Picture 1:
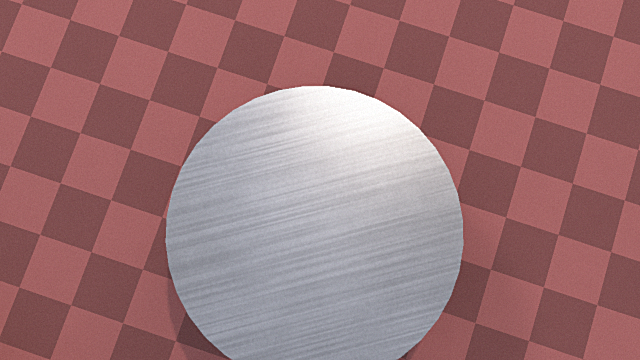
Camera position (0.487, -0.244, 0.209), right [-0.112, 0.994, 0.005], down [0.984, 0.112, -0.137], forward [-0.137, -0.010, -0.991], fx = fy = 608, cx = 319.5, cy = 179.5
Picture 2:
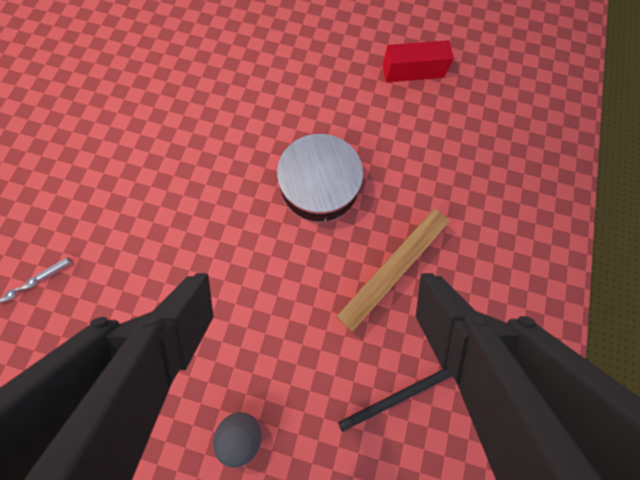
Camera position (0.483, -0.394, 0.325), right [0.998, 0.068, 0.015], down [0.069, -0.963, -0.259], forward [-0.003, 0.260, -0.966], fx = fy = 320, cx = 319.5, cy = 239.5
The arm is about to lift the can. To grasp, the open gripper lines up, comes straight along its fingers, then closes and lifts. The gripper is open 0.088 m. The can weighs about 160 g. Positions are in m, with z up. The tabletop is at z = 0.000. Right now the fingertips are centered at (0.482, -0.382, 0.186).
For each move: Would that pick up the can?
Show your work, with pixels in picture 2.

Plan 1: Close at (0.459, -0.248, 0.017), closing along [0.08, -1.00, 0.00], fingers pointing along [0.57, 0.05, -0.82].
Open fingertips: (301, 142) and (301, 219)
Their height above the table: 0.017 m
Way in: clear.
The fingers overlap it by 0.028 m from their tips.
Width at the pads: 0.081 m
Once gripped, the pads press on it about 15° from head-on.
Weight: about 160 g
Center of mass: (319, 179)
The pads can hold that.
Answer: Yes.
